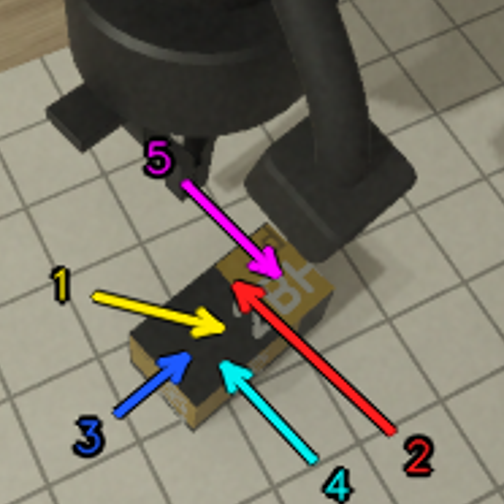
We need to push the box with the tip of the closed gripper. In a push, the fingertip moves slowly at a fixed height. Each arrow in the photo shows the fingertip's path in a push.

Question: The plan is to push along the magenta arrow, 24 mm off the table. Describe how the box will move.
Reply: It slides, and turns clockwise by about 25° (seen from above).
